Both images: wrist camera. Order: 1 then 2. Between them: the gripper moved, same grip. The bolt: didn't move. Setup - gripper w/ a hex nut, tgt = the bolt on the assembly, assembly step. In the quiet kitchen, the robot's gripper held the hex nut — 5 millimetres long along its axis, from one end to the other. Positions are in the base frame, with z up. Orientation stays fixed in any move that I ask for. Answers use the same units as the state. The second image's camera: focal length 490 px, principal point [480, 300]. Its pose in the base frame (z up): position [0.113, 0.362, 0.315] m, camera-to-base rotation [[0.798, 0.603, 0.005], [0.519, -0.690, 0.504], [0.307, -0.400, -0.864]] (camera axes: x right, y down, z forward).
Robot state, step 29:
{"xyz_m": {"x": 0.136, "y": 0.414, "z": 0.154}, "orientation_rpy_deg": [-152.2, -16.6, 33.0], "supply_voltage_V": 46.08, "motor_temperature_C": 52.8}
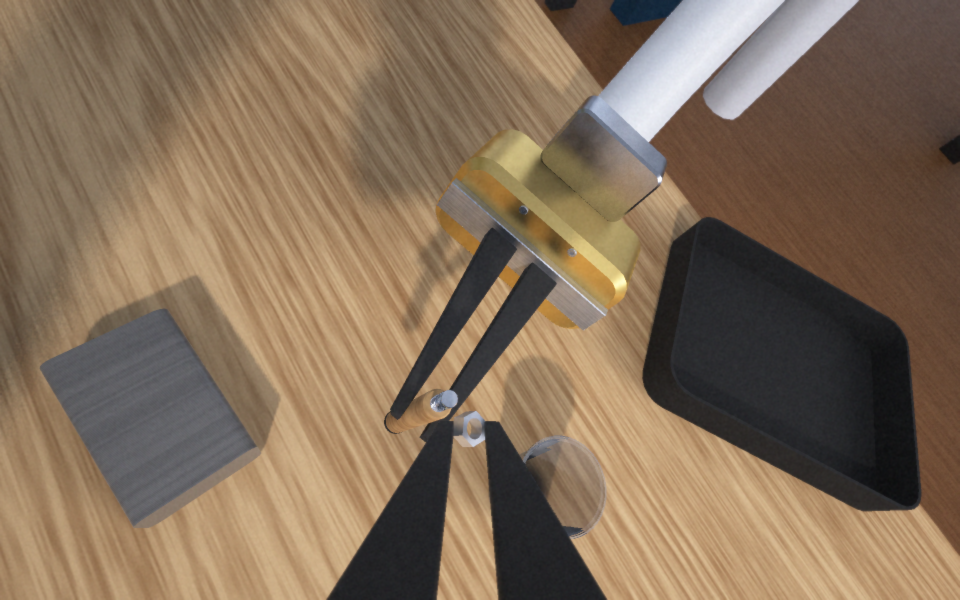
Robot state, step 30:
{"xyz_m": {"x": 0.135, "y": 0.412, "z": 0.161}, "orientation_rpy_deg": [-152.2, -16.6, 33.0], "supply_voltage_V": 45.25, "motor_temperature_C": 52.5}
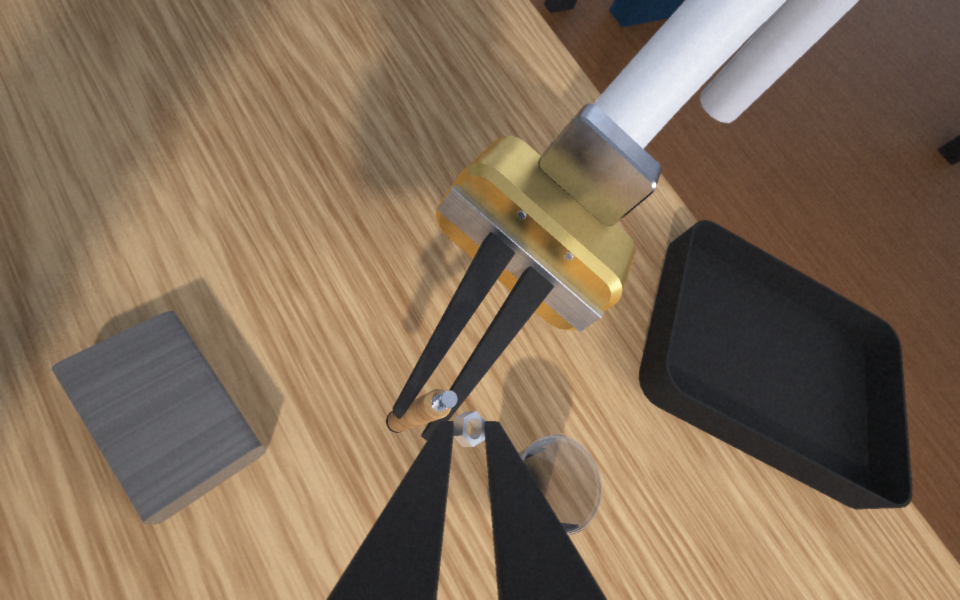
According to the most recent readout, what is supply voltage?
45.25 V
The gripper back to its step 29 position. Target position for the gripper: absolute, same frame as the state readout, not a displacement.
{"x": 0.136, "y": 0.414, "z": 0.154}
